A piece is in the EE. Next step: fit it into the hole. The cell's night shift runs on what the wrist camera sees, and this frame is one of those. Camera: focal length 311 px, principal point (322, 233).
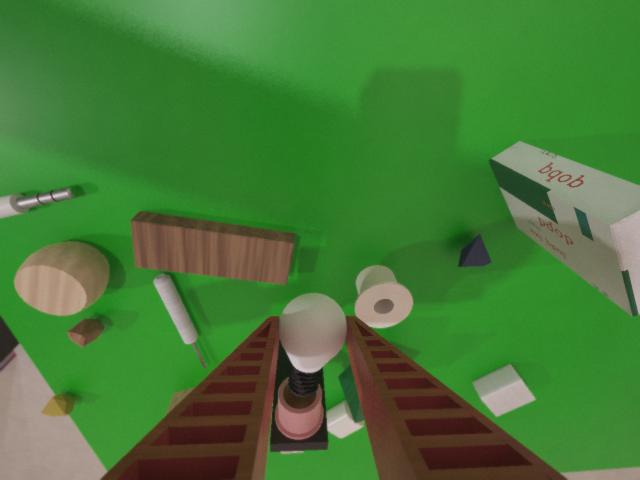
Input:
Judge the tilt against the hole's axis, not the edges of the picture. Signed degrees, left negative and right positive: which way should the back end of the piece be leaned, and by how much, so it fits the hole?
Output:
-6°

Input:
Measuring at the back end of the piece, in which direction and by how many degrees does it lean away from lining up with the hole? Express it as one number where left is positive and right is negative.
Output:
-6°

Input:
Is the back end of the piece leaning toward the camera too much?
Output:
No

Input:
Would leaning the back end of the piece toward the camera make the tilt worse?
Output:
No

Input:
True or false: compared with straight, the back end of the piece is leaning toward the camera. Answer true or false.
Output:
false

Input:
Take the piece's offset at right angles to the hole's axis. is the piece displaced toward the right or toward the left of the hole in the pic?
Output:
toward the right
